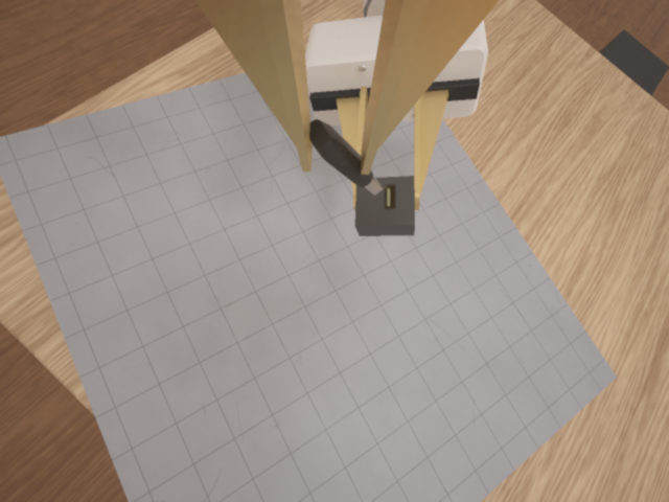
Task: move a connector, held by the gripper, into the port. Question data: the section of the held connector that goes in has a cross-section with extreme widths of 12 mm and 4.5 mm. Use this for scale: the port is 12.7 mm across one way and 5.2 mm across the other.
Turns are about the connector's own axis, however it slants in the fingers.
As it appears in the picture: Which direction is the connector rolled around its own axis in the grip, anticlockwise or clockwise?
anticlockwise
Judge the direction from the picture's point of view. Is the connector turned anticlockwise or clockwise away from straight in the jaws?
anticlockwise
